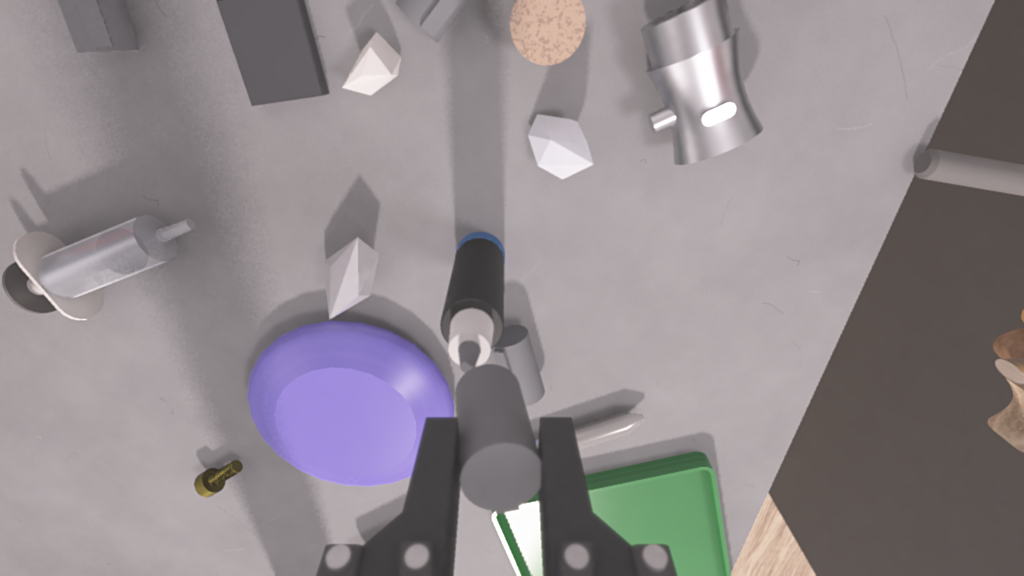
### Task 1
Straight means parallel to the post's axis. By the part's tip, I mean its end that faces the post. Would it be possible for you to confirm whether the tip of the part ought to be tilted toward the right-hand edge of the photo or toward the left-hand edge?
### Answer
It ought to be tilted toward the right-hand edge.
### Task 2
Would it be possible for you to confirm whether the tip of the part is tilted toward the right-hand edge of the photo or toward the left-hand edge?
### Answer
It is tilted toward the left-hand edge.
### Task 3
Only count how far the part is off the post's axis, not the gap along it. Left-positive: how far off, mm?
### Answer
-7.0 mm
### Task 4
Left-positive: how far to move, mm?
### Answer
7.0 mm
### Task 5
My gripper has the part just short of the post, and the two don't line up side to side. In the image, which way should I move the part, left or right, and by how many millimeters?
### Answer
Left, 7.0 mm
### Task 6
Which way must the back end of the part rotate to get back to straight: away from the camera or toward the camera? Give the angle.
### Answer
Away from the camera, 6°
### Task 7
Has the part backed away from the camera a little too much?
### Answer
Yes
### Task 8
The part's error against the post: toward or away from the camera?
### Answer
Away
